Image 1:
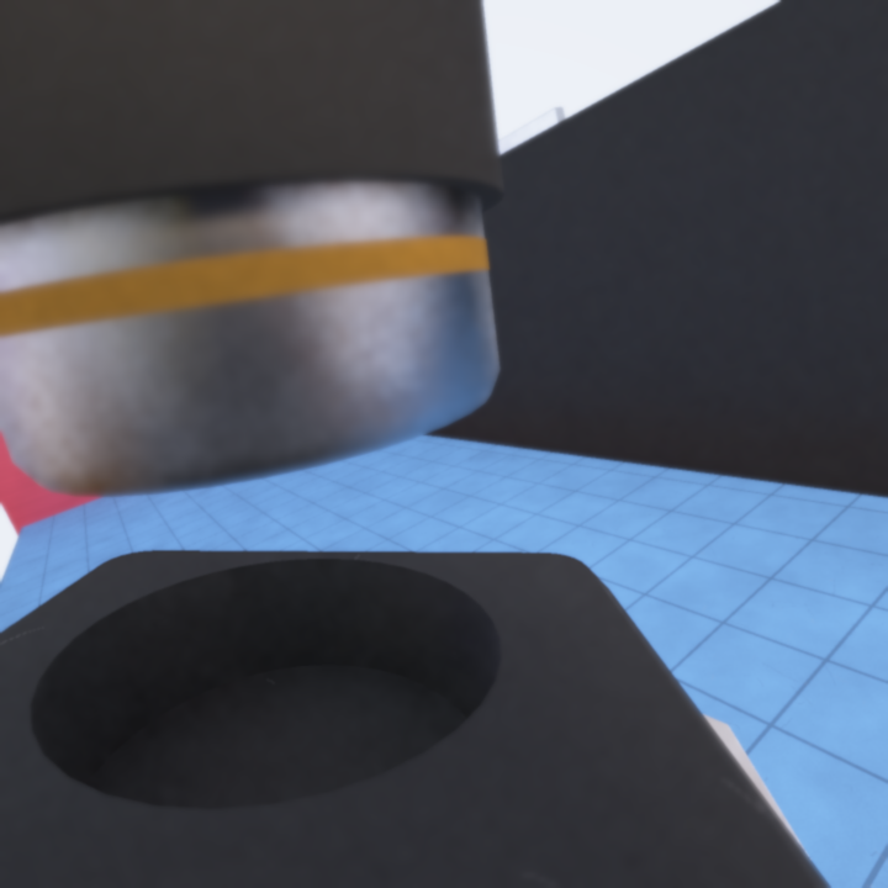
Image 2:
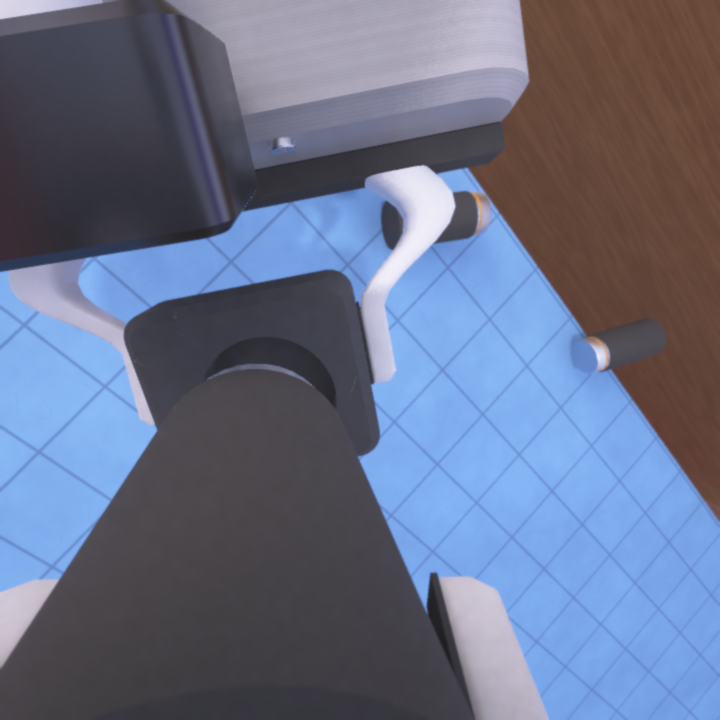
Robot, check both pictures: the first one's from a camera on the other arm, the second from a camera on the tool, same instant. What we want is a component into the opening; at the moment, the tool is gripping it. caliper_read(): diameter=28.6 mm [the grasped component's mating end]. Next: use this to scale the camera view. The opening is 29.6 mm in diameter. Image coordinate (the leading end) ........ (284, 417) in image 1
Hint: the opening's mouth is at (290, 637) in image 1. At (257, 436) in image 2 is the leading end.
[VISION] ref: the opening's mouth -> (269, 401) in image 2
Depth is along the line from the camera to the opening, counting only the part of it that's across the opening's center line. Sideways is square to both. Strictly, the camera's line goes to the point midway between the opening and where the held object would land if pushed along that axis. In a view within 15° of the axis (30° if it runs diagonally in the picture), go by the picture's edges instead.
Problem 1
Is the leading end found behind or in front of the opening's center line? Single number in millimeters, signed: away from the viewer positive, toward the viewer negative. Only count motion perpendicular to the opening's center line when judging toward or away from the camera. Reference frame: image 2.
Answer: +0.1
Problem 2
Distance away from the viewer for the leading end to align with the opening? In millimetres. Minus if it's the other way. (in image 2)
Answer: -0.1
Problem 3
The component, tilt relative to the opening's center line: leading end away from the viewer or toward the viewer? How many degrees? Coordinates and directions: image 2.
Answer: away, 9 degrees
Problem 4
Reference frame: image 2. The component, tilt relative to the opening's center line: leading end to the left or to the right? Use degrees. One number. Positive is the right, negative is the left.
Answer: -5
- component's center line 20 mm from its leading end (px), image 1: (207, 73)
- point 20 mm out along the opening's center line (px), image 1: (280, 349)
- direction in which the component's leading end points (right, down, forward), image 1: [0.14, 0.95, 0.26]
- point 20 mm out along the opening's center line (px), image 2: (253, 447)
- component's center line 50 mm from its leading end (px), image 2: (240, 662)
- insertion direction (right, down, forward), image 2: [-0.04, -0.33, 0.94]
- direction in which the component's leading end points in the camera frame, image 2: [-0.19, -0.21, 0.96]
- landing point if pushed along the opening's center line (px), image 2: (269, 401)
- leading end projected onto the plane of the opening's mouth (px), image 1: (291, 637)
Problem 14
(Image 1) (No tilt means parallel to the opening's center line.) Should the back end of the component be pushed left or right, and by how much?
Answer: Right, 10°
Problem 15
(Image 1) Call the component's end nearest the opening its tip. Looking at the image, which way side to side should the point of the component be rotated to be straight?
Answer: Left
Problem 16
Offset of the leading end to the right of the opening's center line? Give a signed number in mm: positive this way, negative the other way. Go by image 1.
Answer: +0.1
